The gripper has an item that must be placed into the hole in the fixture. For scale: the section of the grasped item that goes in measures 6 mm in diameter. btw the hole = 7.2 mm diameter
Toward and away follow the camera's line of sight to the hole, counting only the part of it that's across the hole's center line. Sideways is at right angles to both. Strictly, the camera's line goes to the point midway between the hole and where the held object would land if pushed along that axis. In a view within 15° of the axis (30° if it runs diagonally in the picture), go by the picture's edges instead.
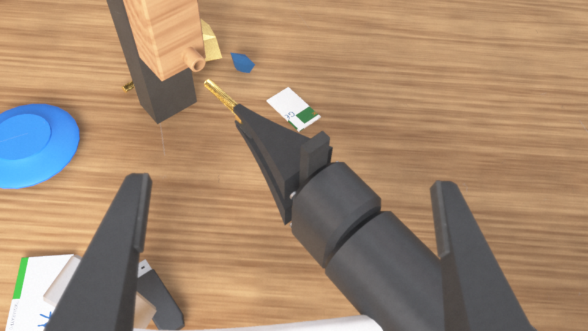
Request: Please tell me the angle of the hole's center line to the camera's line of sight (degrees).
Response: 51

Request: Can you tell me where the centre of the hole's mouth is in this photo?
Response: [198, 65]

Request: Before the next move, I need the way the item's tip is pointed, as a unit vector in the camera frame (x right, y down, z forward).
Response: [-0.68, -0.63, 0.38]

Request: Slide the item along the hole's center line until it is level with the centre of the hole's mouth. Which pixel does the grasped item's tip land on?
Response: [200, 75]

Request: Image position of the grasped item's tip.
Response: [207, 82]

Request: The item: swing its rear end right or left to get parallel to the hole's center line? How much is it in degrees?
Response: 2° left

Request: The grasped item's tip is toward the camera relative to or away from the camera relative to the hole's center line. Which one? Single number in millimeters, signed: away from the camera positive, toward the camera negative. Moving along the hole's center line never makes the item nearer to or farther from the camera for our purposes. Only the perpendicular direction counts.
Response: 7.9

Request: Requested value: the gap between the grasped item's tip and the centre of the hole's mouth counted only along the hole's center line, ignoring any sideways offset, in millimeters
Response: 7.7
